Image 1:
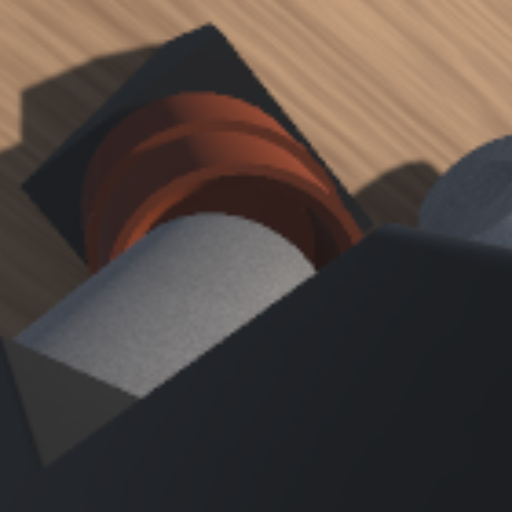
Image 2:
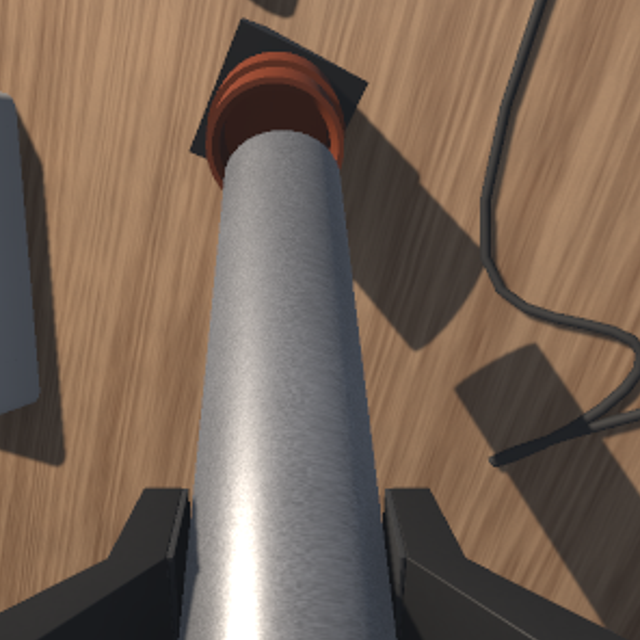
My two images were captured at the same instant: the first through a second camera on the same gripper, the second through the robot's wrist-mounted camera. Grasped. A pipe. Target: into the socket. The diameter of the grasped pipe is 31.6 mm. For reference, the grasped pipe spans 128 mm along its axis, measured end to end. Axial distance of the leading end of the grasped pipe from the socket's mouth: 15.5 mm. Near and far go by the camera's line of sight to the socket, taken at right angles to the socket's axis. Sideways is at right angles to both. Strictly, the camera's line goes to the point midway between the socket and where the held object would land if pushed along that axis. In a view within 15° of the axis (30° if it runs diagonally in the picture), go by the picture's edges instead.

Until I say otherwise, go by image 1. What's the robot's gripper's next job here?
Tilt the pipe's tail end 12° to the right and 14° away from the viewer, pivoting on its leading end. Shift the pipe 5 mm to the right and 3 mm away from the viewer. Then slide it straight in.
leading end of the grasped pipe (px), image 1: [215, 326]
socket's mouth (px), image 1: [238, 291]
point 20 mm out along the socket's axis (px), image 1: [264, 343]
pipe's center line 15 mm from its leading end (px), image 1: [198, 354]
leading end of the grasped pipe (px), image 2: [282, 182]
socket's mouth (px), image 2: [275, 149]
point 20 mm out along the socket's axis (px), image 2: [273, 166]
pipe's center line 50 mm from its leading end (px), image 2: [283, 312]
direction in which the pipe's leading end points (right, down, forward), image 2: [-0.01, -0.70, 0.71]
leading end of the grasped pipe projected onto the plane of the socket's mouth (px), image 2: [282, 167]
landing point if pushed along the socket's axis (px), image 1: [199, 287]
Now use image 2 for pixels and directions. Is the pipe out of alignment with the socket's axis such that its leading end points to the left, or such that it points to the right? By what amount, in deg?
left, 1°
